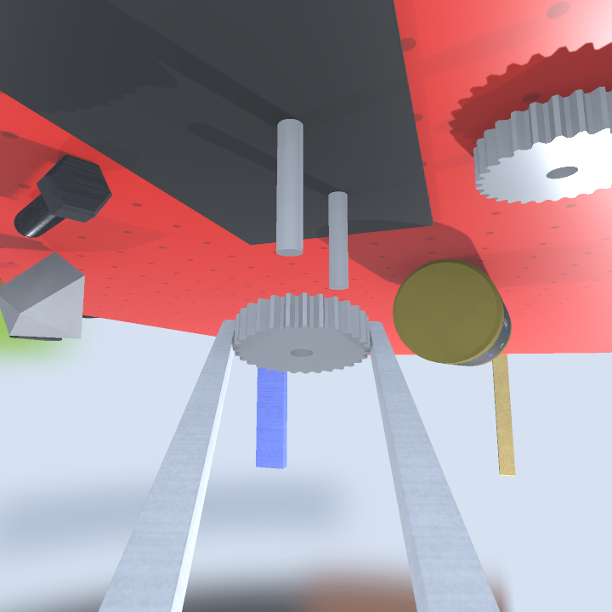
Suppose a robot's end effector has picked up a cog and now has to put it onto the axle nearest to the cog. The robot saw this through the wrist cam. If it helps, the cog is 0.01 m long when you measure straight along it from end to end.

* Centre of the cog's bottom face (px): [302, 323]
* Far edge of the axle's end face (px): [338, 289]
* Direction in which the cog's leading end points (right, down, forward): [0.01, -0.90, 0.44]
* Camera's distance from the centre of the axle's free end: 13.9 cm
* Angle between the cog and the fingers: 30°
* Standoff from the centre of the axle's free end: 12 mm
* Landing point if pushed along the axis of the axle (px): [302, 285]

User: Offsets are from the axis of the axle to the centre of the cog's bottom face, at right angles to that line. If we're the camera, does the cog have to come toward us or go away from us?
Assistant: away from us

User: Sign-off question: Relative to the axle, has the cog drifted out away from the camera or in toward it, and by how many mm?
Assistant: In toward the camera, 3 mm

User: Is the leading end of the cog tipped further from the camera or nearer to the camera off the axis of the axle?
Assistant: Further

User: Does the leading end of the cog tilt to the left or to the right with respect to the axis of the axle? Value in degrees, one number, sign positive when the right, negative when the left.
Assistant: 0
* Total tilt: 17°
